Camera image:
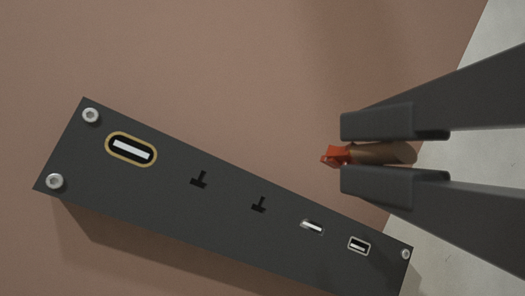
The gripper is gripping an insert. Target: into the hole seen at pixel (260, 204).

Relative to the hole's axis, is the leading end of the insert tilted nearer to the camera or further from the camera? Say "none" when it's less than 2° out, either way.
none
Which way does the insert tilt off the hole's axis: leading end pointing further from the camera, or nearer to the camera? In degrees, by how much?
1° nearer
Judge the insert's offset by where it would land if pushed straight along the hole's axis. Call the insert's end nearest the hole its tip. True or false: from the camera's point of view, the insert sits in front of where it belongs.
False
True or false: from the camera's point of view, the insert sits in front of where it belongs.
False
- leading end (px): (329, 156)
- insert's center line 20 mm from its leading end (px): (364, 154)
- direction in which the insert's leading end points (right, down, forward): [-0.37, 0.07, 0.93]
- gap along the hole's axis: 29 mm
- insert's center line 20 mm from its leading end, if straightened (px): (363, 157)
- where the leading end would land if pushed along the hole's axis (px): (295, 156)
